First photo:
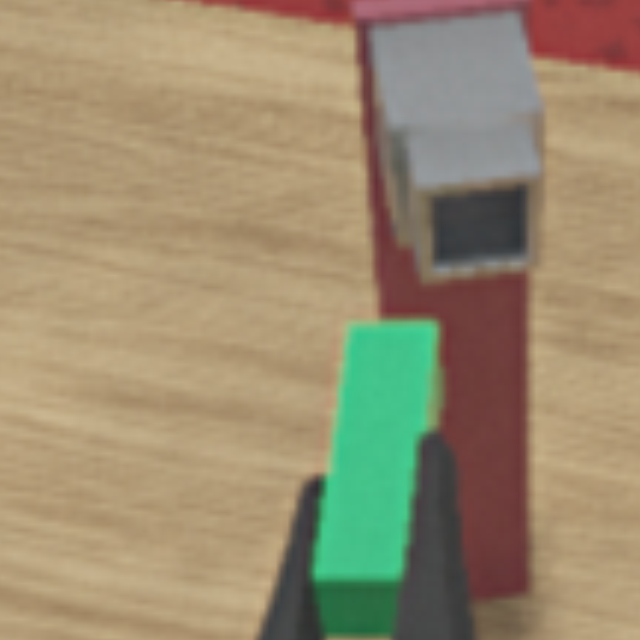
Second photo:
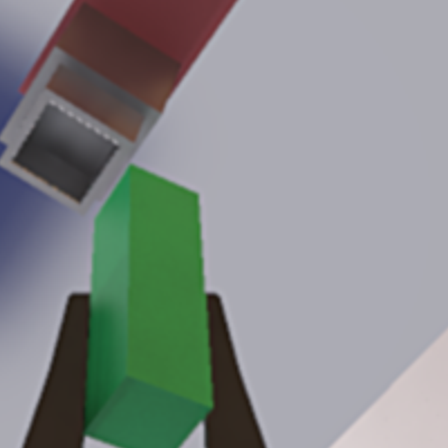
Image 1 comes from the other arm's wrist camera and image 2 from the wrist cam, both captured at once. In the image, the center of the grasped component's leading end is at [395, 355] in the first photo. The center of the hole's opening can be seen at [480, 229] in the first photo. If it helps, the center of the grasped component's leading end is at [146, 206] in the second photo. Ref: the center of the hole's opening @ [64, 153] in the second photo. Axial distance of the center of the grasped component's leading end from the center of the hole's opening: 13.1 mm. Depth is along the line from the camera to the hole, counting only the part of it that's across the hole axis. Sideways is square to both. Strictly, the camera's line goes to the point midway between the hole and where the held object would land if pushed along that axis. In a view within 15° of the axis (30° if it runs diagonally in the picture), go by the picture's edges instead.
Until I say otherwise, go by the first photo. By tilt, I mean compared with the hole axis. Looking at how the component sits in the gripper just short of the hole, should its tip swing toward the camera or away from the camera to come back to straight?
Its tip should swing 2° toward the camera.
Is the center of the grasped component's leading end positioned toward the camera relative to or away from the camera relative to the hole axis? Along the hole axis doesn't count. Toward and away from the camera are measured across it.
Away
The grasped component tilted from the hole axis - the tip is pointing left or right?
Right
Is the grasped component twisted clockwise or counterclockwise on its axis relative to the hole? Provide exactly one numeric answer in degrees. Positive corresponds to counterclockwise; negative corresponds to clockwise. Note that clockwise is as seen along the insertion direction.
2
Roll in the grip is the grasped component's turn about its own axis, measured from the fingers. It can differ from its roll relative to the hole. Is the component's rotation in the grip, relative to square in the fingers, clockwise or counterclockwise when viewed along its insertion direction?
Clockwise
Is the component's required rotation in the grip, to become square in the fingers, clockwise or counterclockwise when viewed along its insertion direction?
Counterclockwise
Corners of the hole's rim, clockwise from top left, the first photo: [429, 196], [528, 184], [528, 260], [433, 272]
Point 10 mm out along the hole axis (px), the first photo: [492, 282]
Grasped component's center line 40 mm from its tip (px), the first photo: [368, 597]
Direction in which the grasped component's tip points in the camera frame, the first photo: [0.05, -0.81, 0.58]
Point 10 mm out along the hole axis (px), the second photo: [49, 184]
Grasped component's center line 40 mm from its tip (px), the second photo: [146, 410]
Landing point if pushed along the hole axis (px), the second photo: [161, 164]
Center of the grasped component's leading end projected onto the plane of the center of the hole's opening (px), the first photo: [382, 285]
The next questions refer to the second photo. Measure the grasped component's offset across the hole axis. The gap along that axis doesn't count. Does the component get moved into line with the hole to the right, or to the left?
left
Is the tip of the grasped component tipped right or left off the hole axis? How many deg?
Left, 12 degrees
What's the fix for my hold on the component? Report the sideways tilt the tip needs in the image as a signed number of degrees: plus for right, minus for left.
12°
